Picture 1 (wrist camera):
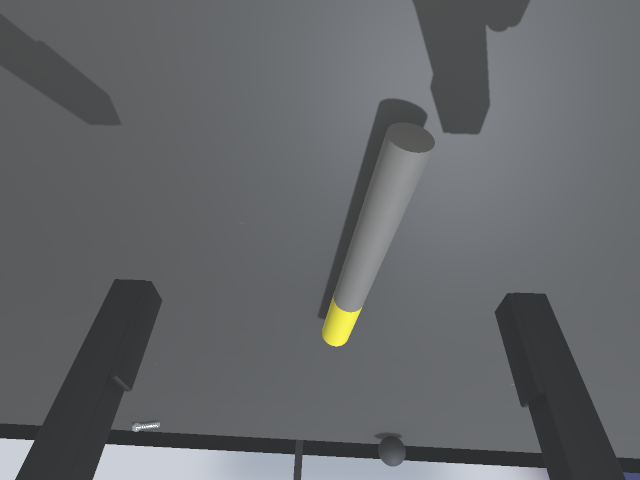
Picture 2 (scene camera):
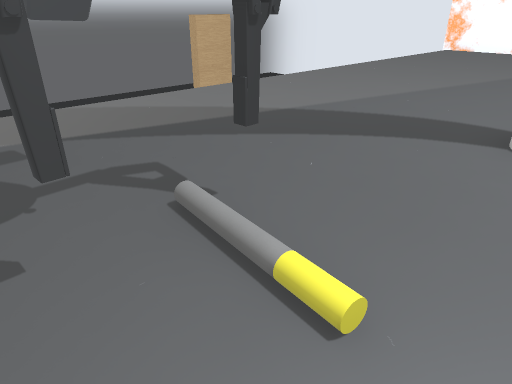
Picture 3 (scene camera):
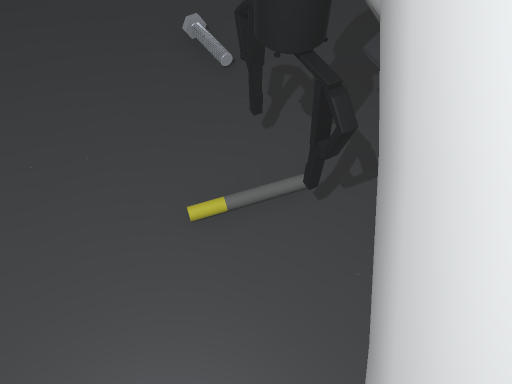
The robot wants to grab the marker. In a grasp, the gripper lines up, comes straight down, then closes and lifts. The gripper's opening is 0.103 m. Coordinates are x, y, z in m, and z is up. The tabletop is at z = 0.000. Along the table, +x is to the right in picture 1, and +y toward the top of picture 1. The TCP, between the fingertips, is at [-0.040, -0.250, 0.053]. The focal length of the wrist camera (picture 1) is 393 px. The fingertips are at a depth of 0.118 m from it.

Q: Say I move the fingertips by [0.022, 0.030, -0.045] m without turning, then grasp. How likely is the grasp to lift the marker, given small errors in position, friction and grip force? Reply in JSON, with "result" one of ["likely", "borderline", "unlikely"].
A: {"result": "borderline"}

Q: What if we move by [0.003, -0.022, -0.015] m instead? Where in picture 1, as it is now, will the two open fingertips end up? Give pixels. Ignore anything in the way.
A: [197, 289] and [477, 298]

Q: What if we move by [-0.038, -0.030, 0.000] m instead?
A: [81, 332] and [363, 342]

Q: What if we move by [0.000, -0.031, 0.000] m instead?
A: [184, 337] and [469, 347]

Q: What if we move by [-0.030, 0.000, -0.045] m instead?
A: [114, 187] and [386, 195]
